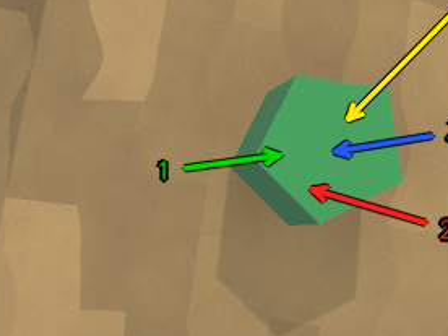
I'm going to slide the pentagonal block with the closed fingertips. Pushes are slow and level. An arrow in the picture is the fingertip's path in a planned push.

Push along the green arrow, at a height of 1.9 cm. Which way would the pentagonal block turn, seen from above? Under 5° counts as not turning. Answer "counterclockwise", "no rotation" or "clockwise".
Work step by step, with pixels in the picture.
The push goes from (185, 168) to (279, 155).
In the picture, it goes mostly right.
The center of mass is at (315, 151). Projected to the push's height, it's at (323, 148).
The push's line passes through the center of mass.
Pushing right, through the center of mass, slides it with almost no turn.
Answer: no rotation
